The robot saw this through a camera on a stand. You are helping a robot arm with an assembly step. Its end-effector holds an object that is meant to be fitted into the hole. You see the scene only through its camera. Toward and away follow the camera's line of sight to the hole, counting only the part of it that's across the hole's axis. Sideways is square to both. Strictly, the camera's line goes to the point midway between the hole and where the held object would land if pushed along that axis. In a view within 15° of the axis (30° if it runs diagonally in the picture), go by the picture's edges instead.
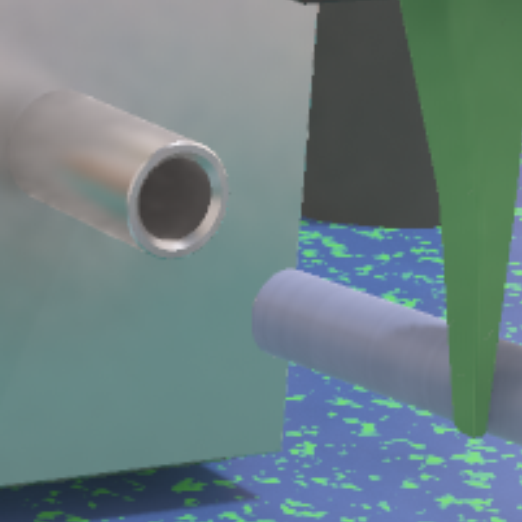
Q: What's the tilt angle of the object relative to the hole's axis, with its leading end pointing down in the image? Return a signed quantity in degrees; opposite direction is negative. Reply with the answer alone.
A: 5
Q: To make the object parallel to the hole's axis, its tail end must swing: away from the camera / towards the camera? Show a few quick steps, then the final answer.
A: If it were straight, the object would be seen about 37° from end-on
It's seen about 48° from end-on
Its tail end leans 48 - 37 = 11° away from the camera, so its leading end points towards the camera
So: Towards
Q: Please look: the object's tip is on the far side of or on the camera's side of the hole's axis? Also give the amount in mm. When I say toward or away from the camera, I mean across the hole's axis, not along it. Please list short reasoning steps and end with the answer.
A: Leading end at (274, 309), hole at (179, 201)
Gap along the axis ≈ 42.5 mm
Pushed straight in, it lands at (139, 243)
Its miss has a component of 18.1 px towards the camera
Scale that way ≈ 4.74 px/mm
Offset = 18.1 / 4.74 = 3.8 mm
So: Camera's side, 3.8 mm
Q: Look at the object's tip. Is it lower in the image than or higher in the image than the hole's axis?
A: Lower
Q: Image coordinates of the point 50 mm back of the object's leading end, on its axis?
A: (503, 389)
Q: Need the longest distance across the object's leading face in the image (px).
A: 64 px
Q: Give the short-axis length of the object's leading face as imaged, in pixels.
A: 43 px
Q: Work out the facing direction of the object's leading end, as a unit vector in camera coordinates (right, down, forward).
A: [-0.69, -0.18, 0.70]
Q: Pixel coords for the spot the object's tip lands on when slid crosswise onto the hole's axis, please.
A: (316, 263)
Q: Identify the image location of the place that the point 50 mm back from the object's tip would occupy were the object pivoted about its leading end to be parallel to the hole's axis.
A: (456, 397)
